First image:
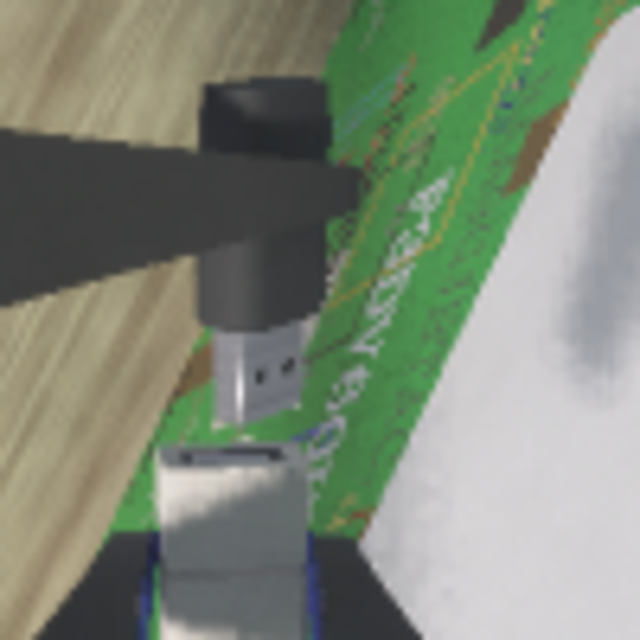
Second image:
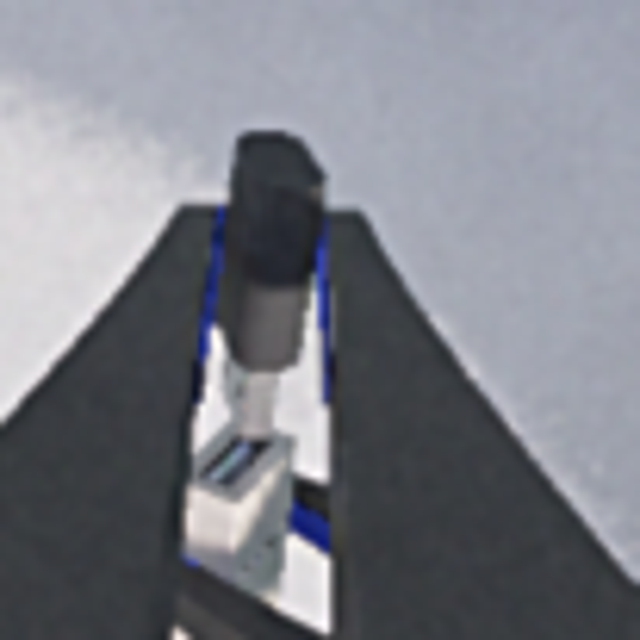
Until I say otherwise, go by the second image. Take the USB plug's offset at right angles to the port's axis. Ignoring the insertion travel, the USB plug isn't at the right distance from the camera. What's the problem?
It's too far from the camera.
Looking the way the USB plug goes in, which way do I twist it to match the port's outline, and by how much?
Clockwise, 43°
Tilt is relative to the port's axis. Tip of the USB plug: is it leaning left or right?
Left.
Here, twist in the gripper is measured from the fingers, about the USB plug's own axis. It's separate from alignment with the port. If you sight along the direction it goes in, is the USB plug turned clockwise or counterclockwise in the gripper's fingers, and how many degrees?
Counterclockwise, 17 degrees
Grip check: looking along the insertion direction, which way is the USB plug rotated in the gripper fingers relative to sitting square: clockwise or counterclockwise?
Counterclockwise
